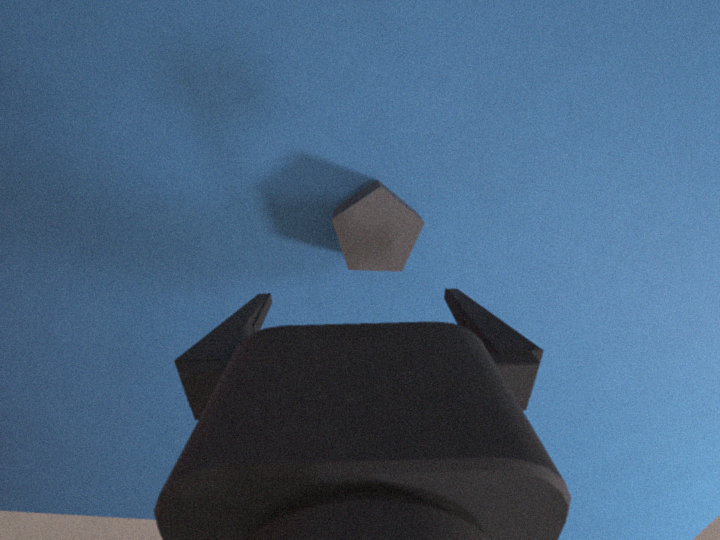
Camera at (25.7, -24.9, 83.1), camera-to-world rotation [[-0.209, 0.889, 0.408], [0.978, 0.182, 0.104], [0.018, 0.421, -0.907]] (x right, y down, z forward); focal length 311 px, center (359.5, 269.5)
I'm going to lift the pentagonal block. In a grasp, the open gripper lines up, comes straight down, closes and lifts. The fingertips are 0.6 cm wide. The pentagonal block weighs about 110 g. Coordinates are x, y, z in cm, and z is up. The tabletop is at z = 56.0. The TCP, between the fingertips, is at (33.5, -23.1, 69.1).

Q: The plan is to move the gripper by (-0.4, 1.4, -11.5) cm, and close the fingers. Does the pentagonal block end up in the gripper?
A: Yes

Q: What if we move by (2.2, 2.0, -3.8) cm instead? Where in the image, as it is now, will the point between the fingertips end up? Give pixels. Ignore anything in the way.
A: (380, 301)

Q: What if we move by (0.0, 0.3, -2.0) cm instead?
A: (362, 279)

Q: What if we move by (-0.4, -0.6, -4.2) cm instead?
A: (348, 255)

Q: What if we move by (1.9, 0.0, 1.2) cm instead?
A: (350, 339)

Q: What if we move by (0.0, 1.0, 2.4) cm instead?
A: (381, 326)

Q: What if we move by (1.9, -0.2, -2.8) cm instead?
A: (347, 299)

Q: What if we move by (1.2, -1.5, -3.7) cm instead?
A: (330, 278)

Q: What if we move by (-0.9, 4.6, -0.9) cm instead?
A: (443, 287)
